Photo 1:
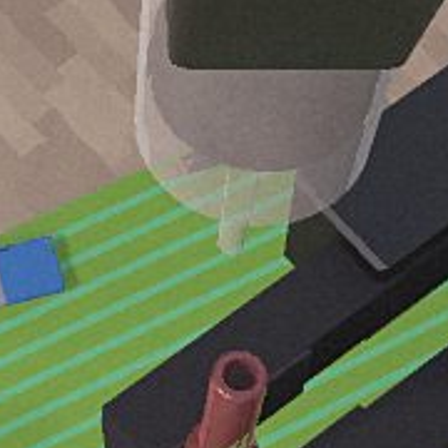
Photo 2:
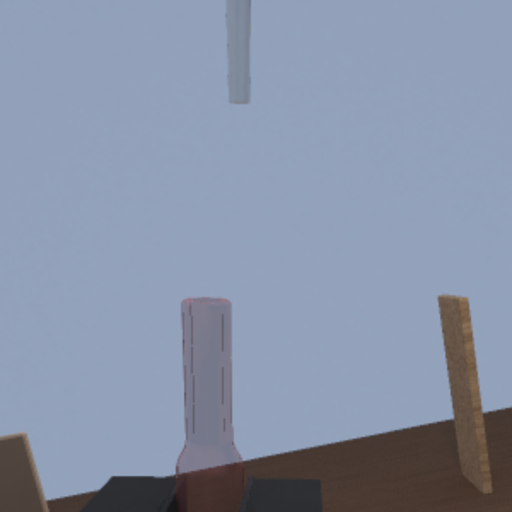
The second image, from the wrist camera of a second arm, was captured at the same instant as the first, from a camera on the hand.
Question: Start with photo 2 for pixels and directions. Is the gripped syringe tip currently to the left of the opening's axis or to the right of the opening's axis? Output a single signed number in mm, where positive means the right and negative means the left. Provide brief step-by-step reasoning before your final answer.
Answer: Tip at (239, 102), opening at (206, 299)
Gap along the axis ≈ 27.1 mm
Pushed straight in, it lands at (240, 299)
Its miss has a component of 34.7 px to the right
Scale that way ≈ 6.74 px/mm
Offset = 34.7 / 6.74 = 5.1 mm
Answer: +5.1
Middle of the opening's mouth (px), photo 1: (240, 374)
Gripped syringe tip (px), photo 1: (230, 243)
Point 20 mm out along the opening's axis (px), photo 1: (257, 301)
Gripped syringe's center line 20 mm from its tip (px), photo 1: (249, 144)
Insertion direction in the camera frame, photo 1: [0.00, 0.44, 0.90]
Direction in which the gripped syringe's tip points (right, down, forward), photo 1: [0.00, 0.44, 0.90]
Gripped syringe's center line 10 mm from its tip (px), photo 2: (238, 21)
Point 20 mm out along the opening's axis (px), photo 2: (202, 156)
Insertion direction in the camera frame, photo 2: [-0.02, 0.95, 0.30]
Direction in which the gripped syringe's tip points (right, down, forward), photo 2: [-0.02, 0.95, 0.30]
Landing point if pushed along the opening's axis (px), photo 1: (211, 349)
